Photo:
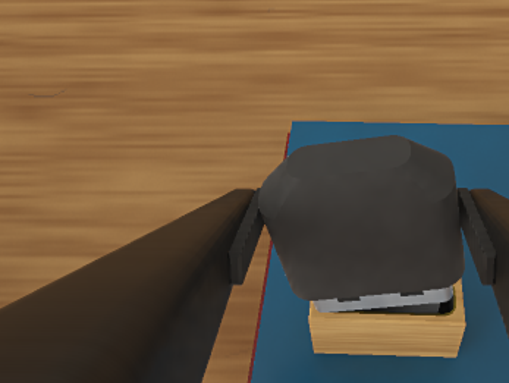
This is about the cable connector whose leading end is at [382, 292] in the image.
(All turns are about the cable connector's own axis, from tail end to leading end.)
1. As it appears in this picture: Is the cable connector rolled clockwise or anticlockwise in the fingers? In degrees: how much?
0.8 degrees clockwise
